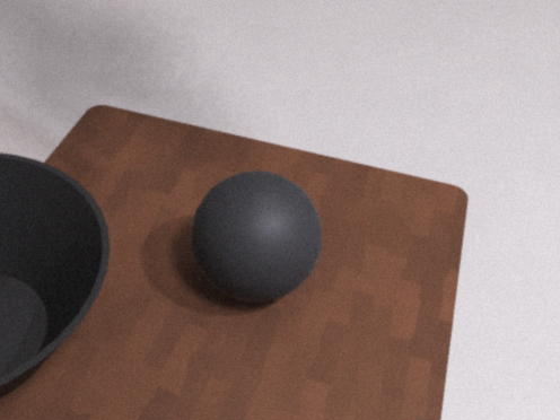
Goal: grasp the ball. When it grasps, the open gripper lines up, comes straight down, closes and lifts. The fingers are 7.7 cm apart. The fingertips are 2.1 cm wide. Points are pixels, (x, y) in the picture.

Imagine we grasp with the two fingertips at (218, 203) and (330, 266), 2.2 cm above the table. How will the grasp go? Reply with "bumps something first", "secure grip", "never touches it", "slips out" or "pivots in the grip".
secure grip
